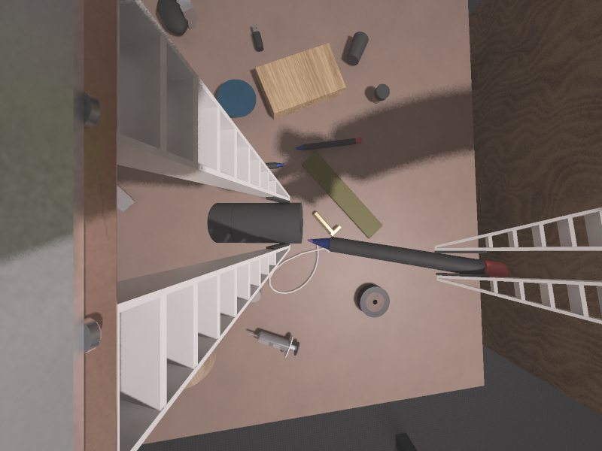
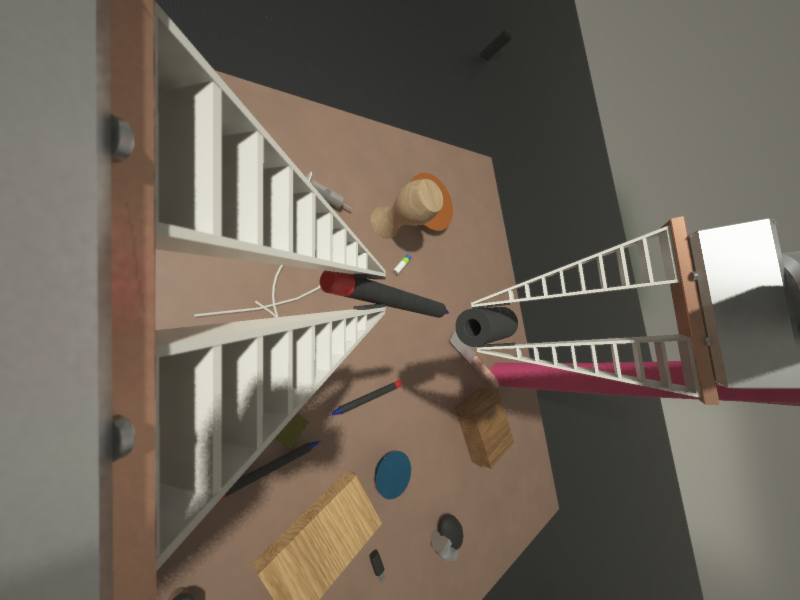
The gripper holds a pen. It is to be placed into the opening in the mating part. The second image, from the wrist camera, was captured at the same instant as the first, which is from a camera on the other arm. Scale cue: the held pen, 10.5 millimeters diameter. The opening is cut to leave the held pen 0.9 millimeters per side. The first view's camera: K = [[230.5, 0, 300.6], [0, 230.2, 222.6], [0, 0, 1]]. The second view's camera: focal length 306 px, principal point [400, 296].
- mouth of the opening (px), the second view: [472, 327]
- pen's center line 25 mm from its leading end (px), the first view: [342, 245]
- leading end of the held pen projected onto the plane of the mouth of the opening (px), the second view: [450, 312]
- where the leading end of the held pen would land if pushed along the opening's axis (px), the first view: [303, 240]

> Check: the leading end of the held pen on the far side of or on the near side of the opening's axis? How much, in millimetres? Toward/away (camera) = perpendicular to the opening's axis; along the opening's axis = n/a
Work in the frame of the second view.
15 mm to the far side

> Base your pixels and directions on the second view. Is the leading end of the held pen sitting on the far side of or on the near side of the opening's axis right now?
far side

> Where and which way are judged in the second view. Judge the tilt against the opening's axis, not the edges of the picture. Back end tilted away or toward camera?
toward
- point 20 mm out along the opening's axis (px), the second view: [458, 330]
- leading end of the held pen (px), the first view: [307, 240]
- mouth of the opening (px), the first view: [301, 223]
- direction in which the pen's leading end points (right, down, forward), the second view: [0.54, 0.15, 0.83]
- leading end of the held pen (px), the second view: [448, 312]
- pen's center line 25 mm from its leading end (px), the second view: [433, 308]

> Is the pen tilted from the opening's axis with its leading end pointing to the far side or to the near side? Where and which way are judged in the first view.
far side

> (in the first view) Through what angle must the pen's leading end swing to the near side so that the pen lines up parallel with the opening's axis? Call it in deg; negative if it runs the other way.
7

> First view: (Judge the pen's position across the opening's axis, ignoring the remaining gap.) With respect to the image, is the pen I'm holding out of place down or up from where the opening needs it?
down

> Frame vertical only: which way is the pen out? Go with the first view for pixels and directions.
Toward the bottom
